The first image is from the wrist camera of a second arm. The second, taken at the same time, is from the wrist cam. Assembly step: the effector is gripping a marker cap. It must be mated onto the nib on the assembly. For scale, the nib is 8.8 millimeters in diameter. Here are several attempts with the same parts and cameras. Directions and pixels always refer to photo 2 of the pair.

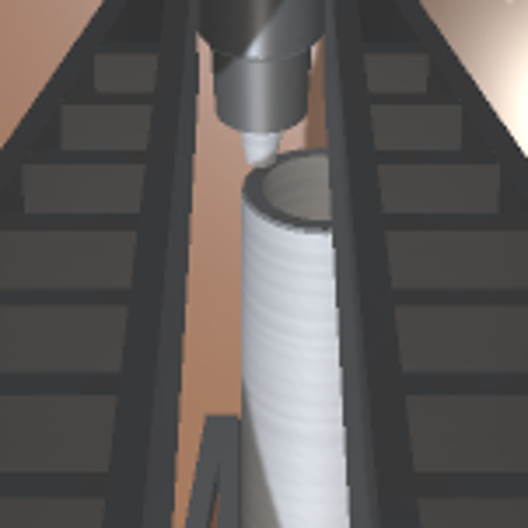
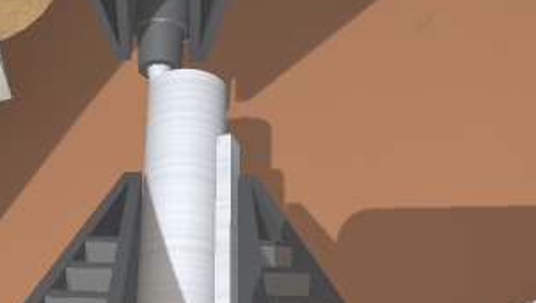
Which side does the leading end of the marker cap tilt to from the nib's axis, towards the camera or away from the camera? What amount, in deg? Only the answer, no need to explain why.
Away, 2°

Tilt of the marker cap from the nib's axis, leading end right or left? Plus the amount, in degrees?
0°

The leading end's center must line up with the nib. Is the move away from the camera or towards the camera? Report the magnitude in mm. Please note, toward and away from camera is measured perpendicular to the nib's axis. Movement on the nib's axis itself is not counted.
Away, 4 mm

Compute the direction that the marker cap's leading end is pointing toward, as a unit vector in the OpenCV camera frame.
[0.03, -0.84, 0.54]

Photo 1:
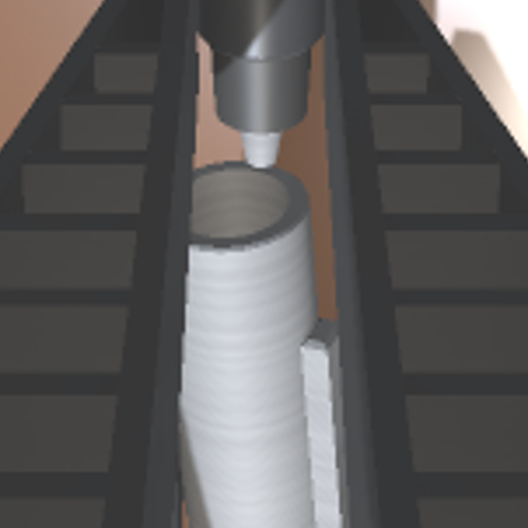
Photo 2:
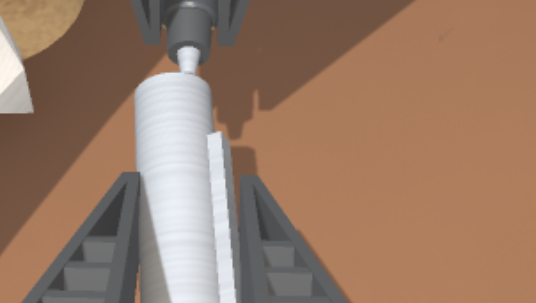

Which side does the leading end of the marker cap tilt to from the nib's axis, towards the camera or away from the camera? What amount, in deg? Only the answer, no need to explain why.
0°

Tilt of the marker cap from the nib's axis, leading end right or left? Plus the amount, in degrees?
Left, 4°

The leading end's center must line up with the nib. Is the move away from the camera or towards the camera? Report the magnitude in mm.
0 mm

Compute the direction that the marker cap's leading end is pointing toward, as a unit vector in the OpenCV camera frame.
[-0.05, -0.79, 0.61]

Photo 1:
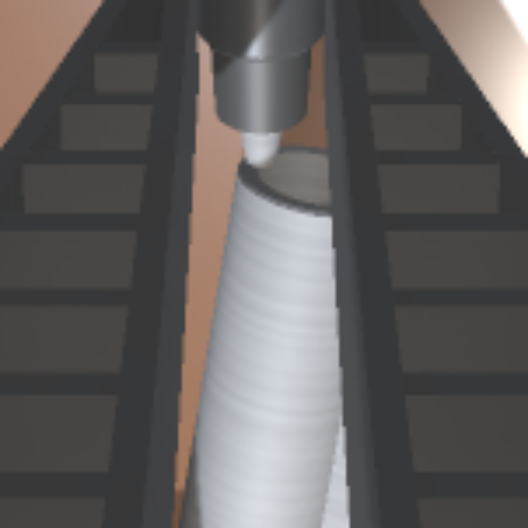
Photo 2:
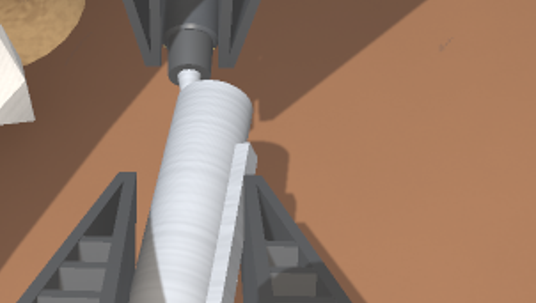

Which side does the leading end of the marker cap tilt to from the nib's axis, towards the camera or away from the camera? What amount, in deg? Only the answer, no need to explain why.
Away, 9°

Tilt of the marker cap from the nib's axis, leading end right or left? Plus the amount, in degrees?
Right, 9°

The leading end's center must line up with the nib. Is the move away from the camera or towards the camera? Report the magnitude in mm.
0 mm

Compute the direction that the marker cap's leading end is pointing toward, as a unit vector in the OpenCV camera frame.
[0.18, -0.71, 0.69]

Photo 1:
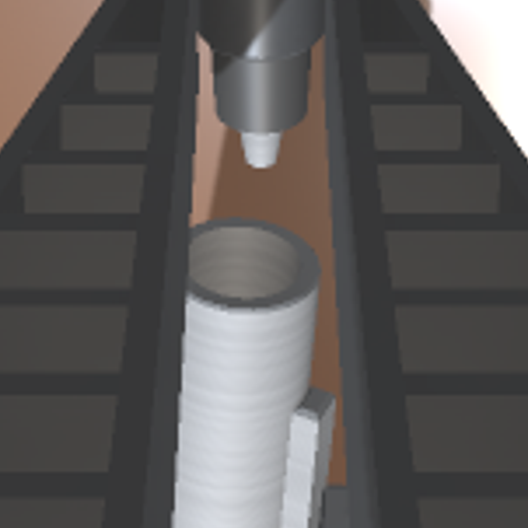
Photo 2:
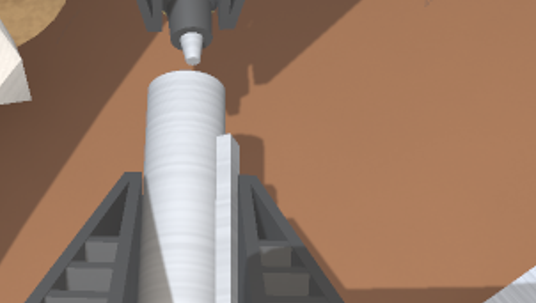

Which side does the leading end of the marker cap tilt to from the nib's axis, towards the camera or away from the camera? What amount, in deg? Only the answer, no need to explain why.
0°

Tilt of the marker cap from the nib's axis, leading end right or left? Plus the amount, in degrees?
Right, 4°

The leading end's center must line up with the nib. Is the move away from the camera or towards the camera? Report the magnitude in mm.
Away, 3 mm

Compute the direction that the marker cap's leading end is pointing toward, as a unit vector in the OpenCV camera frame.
[0.02, -0.82, 0.57]

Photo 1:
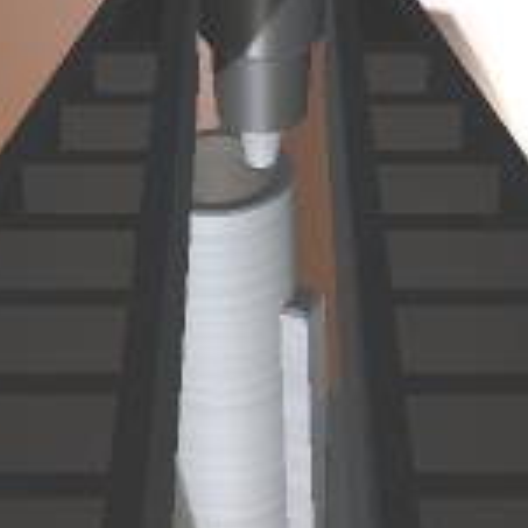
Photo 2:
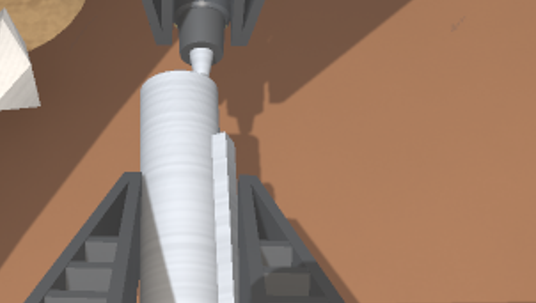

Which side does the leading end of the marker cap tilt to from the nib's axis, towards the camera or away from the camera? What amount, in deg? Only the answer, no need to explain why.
0°

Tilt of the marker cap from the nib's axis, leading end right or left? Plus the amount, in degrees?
Left, 2°

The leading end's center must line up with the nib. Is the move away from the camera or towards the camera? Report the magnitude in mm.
Towards, 2 mm

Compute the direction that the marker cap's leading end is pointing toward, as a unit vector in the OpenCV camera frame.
[-0.02, -0.82, 0.58]
